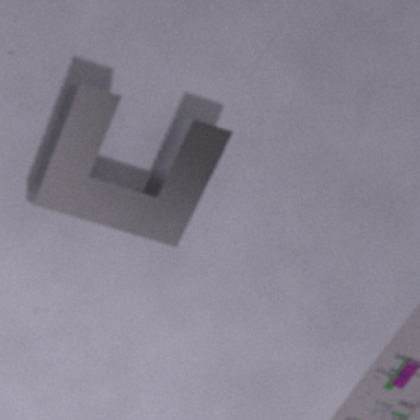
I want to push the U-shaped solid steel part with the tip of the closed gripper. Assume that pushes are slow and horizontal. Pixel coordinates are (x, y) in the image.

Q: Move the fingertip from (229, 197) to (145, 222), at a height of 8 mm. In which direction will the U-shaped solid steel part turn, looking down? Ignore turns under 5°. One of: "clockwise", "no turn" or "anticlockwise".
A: clockwise
